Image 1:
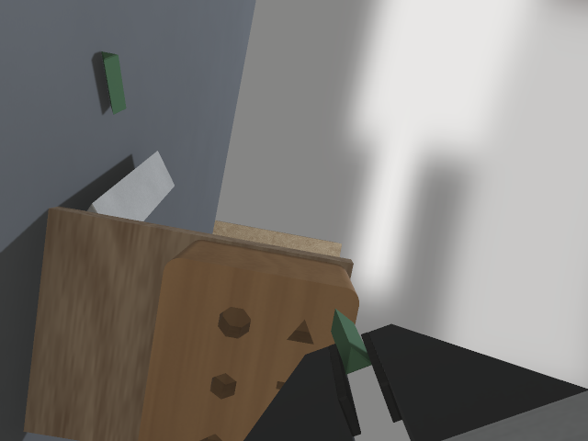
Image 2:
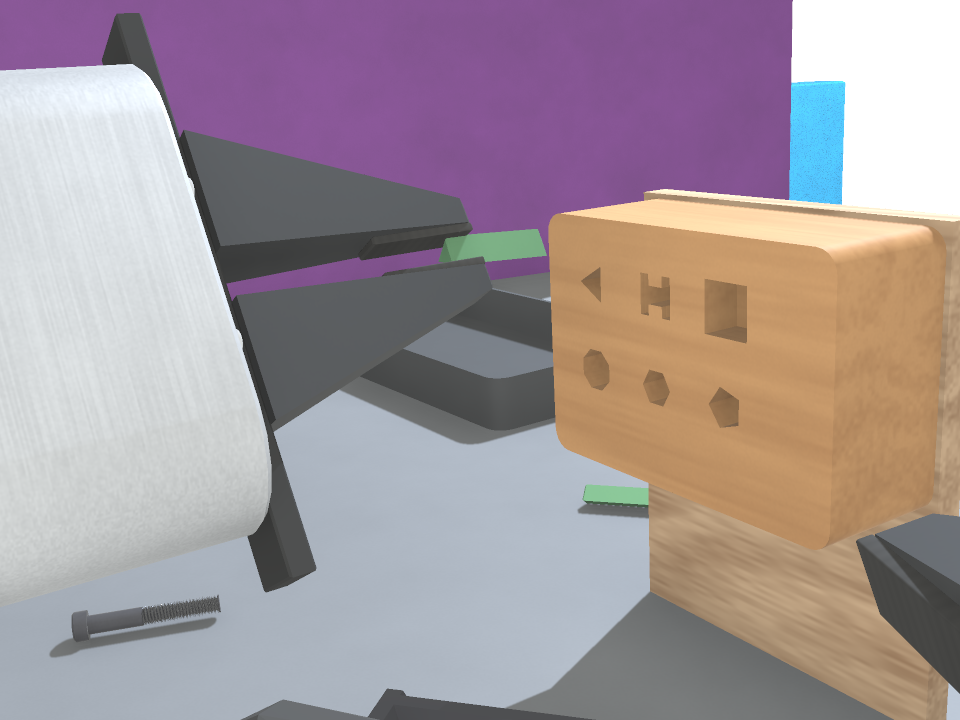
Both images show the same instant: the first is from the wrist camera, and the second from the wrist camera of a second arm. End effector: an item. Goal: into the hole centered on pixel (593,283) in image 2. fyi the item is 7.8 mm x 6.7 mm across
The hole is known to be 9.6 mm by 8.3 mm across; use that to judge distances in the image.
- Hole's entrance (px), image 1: (301, 334)
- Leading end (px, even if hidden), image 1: (339, 320)
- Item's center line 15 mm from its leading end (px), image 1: (347, 339)
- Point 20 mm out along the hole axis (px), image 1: (302, 359)
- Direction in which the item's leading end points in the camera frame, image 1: [-0.07, -0.17, 0.98]
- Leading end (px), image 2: (539, 245)
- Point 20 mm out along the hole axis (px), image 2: (532, 295)
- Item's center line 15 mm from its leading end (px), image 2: (492, 250)
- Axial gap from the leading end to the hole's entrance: 9.5 mm
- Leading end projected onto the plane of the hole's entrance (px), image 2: (567, 240)
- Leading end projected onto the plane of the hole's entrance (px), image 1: (336, 310)

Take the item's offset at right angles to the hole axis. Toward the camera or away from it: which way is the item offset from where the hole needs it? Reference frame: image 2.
Away

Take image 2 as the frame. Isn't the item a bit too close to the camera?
No

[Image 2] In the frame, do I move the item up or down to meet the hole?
down

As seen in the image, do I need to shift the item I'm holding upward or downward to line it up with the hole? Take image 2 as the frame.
downward

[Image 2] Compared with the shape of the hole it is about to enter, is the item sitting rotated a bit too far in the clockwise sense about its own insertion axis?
No

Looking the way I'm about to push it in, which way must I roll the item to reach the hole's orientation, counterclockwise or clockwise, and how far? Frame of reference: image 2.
Clockwise, 31.0°.

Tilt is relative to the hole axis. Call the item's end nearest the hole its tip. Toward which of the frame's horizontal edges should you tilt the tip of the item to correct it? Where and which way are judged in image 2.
Toward the top edge

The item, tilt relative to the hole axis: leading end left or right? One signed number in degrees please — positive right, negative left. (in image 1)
-3.0
